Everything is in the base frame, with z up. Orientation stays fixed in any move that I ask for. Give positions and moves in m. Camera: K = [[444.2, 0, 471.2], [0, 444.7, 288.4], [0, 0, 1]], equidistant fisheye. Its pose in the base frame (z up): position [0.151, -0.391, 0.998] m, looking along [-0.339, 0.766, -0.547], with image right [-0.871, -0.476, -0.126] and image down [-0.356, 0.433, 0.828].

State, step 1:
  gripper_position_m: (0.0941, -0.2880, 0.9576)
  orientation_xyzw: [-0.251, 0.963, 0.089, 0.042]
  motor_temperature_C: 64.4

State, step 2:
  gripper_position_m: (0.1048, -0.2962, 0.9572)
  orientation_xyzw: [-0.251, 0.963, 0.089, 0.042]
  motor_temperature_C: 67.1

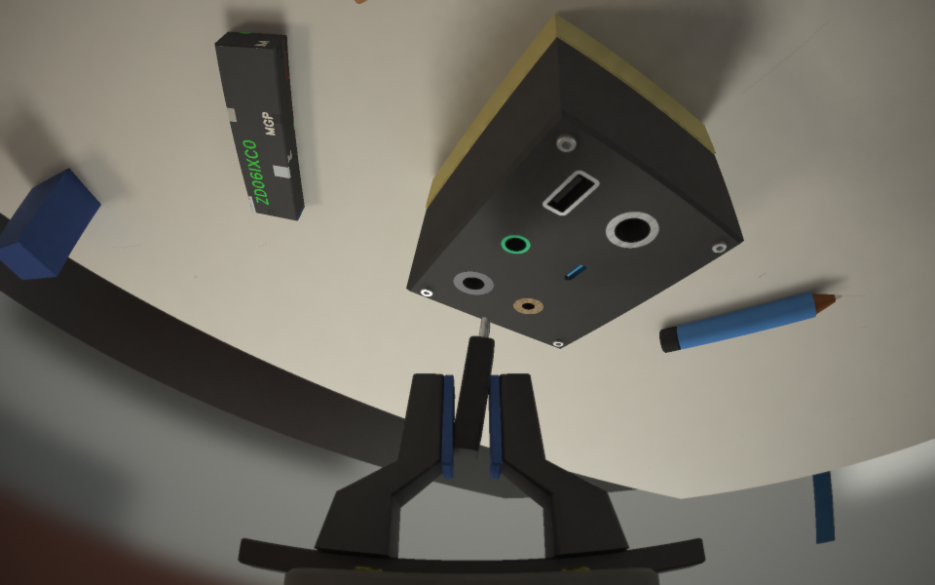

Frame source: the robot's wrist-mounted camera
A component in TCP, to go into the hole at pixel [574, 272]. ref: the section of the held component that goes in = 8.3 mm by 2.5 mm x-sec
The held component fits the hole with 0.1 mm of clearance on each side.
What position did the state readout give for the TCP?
(0.1048, -0.2962, 0.9572)

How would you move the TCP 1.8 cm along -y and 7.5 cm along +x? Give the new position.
(0.1798, -0.3142, 0.9572)

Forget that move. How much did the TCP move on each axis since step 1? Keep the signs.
(0.0107, -0.0082, -0.0004)

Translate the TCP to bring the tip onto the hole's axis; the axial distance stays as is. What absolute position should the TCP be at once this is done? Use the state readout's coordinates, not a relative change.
(0.0862, -0.3110, 0.9572)
